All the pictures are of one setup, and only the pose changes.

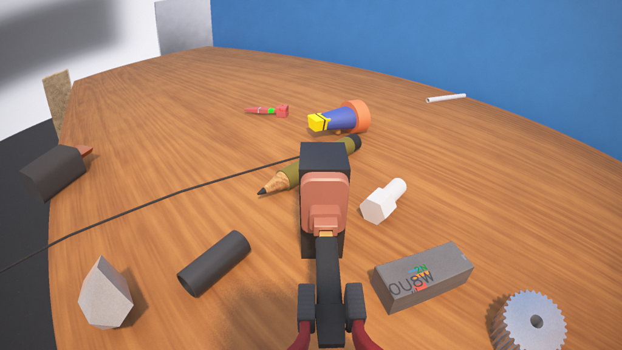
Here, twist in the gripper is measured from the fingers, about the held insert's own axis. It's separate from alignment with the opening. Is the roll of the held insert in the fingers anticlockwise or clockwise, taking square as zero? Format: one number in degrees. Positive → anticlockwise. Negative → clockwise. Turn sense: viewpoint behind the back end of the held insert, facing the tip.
0
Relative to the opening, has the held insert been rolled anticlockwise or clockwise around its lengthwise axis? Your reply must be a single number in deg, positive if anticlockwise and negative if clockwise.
0
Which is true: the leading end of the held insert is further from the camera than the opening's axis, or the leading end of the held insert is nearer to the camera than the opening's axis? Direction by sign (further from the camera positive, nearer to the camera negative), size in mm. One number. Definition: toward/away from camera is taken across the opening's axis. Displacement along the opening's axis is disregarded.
0
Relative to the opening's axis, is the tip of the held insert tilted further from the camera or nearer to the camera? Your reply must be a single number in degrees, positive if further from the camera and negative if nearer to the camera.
0
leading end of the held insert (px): (325, 232)
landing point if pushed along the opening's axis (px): (325, 231)
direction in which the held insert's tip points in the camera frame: [0.00, -0.53, 0.85]

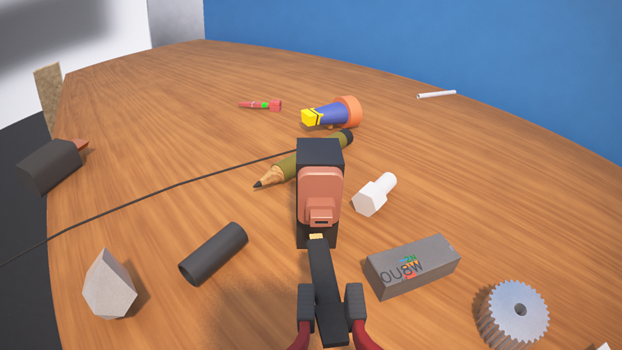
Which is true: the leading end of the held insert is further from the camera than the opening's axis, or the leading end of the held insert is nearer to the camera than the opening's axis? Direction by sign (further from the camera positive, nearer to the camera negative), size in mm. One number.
-2
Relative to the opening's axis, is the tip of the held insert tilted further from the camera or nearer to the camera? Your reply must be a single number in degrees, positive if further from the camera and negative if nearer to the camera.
3
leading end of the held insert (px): (315, 234)
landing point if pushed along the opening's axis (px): (314, 220)
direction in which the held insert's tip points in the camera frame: [-0.11, -0.50, 0.86]

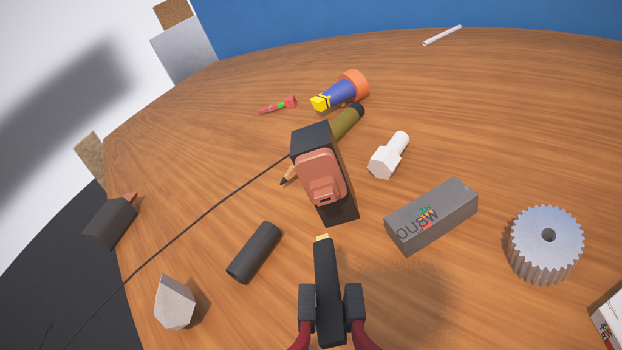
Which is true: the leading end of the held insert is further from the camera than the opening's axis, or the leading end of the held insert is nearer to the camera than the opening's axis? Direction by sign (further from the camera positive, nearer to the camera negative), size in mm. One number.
-2
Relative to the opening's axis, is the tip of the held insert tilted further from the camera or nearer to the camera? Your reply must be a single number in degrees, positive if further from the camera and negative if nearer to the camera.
7
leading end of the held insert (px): (322, 235)
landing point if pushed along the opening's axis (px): (319, 197)
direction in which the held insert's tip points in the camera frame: [-0.03, -0.48, 0.88]

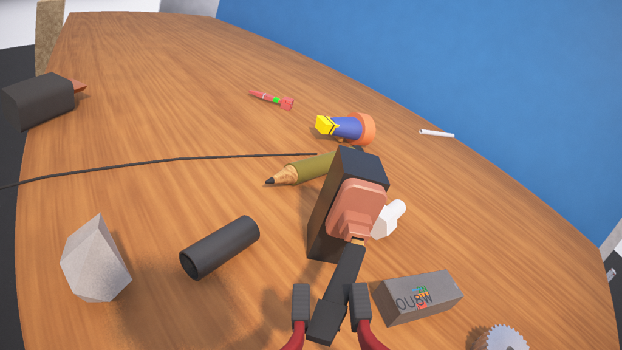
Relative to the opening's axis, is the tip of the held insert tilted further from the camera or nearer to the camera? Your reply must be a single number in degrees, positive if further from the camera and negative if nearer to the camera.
11
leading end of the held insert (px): (358, 241)
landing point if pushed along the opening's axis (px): (358, 238)
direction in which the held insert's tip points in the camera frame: [0.35, -0.41, 0.84]

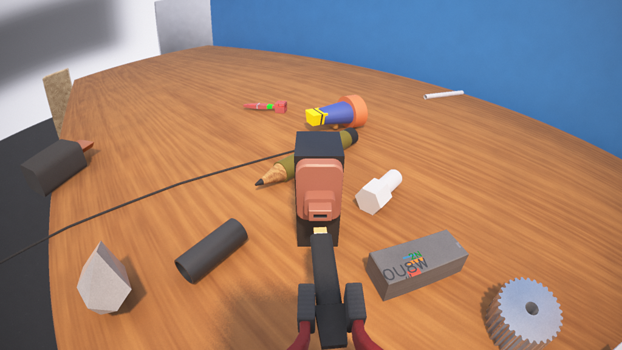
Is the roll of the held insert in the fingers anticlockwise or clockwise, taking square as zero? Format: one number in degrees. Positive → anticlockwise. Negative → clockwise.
0
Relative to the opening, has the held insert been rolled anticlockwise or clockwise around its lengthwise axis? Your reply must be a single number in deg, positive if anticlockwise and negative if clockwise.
0
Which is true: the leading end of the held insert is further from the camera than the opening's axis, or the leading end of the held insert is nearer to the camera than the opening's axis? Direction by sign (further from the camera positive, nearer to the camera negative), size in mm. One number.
1
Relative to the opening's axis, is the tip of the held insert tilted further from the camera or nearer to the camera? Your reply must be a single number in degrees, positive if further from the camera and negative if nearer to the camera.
-4
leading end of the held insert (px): (319, 228)
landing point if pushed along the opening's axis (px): (319, 218)
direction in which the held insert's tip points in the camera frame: [-0.07, -0.59, 0.81]

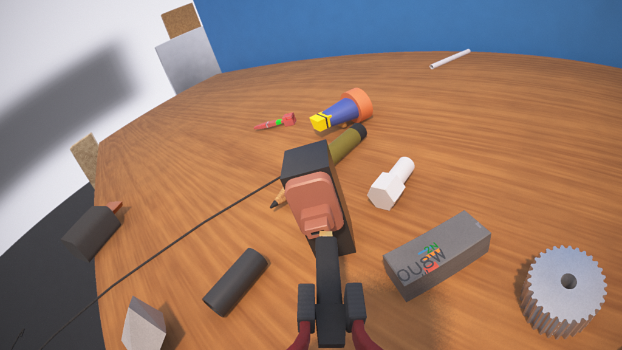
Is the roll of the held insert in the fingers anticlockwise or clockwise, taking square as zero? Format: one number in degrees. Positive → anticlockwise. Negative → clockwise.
-2
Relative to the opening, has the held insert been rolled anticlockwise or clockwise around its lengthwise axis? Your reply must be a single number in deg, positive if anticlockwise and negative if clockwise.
-19
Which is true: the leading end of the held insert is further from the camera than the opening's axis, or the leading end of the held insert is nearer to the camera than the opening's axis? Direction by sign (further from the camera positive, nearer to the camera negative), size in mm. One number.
-1
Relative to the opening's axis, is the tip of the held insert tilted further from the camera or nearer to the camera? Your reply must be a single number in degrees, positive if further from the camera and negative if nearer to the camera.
0
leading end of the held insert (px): (325, 231)
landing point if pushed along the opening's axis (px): (325, 230)
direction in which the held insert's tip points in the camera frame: [0.00, -0.53, 0.85]

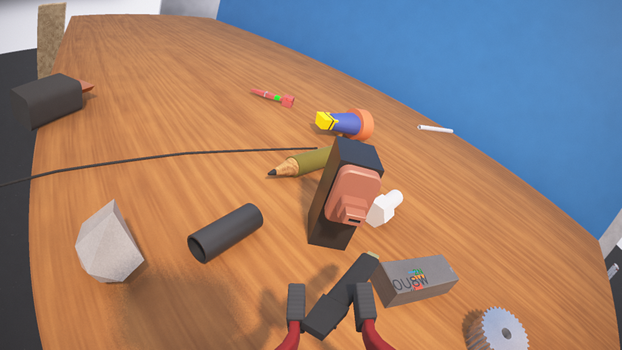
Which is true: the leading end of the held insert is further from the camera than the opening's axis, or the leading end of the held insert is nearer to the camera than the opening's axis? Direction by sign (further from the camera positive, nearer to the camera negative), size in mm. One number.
7
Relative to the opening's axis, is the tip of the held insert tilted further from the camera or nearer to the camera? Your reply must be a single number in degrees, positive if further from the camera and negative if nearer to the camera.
24
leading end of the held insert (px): (373, 254)
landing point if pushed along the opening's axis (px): (368, 228)
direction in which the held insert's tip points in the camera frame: [0.52, -0.23, 0.82]

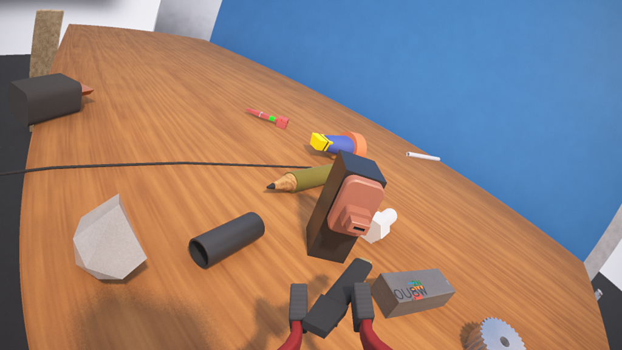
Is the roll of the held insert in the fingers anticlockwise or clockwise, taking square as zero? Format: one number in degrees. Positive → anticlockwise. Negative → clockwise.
-14
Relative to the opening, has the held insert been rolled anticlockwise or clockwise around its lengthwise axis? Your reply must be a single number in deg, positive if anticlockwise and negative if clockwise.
10
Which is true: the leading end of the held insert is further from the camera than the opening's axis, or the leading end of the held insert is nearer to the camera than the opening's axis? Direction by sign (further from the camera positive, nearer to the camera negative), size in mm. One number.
5
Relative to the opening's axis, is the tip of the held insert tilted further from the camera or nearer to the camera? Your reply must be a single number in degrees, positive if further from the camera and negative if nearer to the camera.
25
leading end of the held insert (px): (365, 259)
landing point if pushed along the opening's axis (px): (359, 236)
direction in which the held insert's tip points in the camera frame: [0.45, -0.15, 0.88]
